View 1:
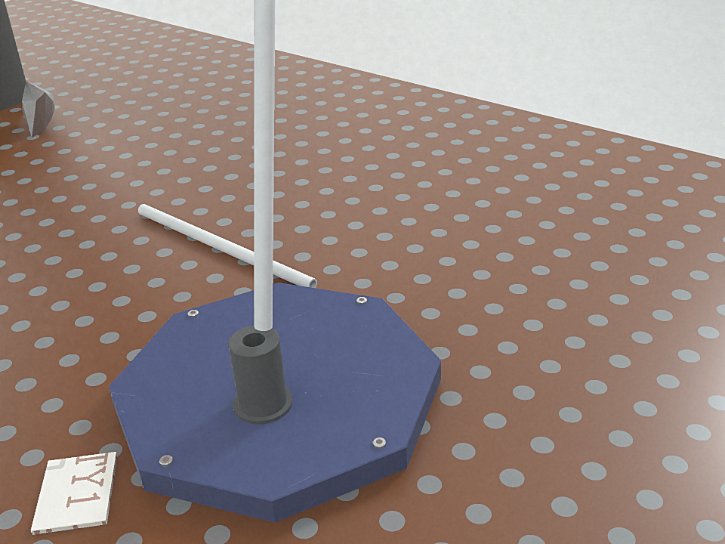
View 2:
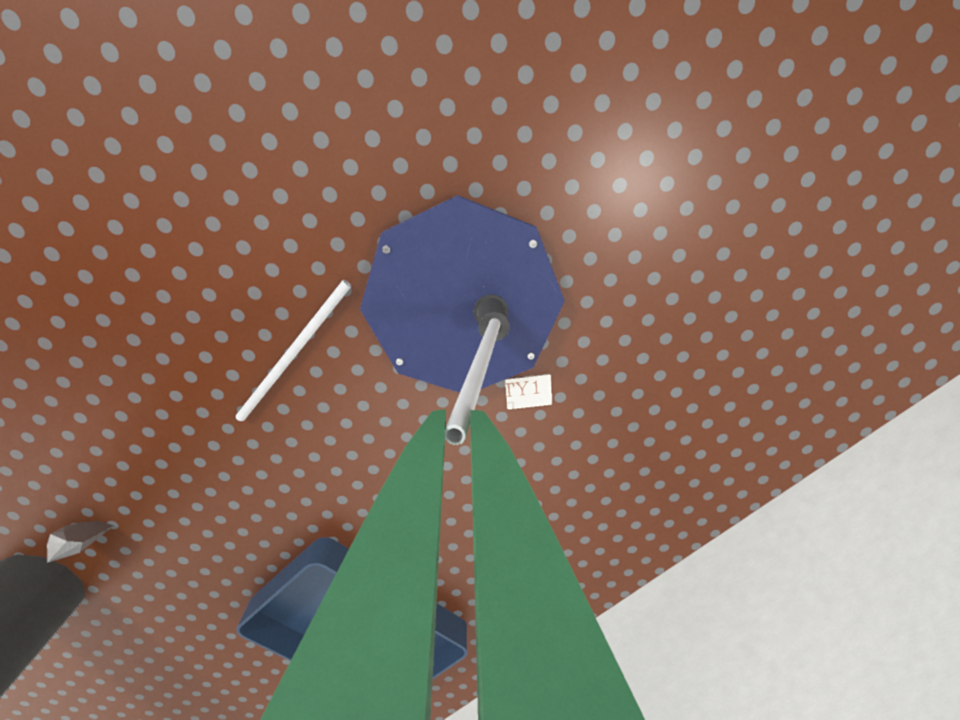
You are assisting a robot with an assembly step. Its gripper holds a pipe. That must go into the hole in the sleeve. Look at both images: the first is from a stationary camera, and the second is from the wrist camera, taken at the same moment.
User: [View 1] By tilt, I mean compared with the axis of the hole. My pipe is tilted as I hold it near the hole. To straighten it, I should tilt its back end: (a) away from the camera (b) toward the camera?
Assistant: b
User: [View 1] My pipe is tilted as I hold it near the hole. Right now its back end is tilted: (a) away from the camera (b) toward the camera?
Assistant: a
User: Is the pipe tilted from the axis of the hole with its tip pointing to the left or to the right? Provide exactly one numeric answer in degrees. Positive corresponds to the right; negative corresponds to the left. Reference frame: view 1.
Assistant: -7
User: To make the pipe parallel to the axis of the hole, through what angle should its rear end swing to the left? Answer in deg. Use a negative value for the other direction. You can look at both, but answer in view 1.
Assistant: 7
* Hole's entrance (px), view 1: x=253, y=339
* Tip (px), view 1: x=263, y=326
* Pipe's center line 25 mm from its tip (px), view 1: x=263, y=260
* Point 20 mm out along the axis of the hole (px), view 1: x=246, y=292
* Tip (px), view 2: x=494, y=323
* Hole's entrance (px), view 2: x=494, y=327
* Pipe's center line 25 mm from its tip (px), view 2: x=490, y=335
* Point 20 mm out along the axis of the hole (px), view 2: x=496, y=340
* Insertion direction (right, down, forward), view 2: [-0.04, -0.41, 0.91]
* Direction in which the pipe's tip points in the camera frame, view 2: [0.12, -0.32, 0.94]
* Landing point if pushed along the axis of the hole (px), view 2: x=494, y=320
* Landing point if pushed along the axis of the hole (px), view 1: x=265, y=339
